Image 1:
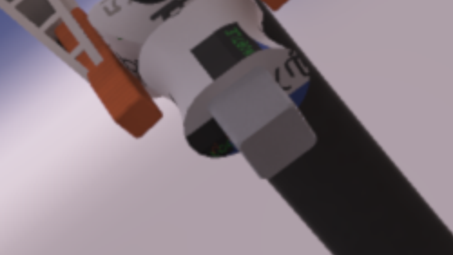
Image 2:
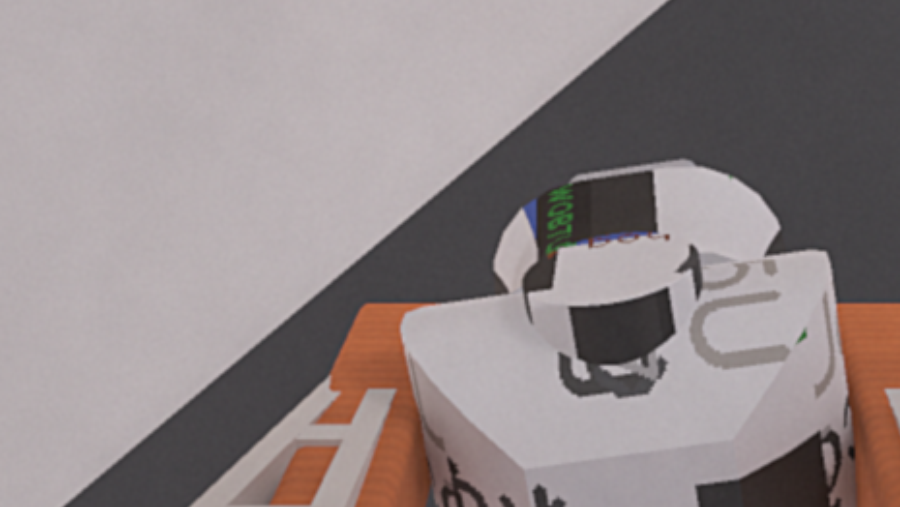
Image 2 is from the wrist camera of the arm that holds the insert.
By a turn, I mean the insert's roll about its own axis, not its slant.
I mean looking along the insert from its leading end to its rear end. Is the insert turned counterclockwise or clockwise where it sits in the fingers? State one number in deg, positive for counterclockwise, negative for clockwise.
-9
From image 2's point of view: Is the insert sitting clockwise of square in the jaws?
No
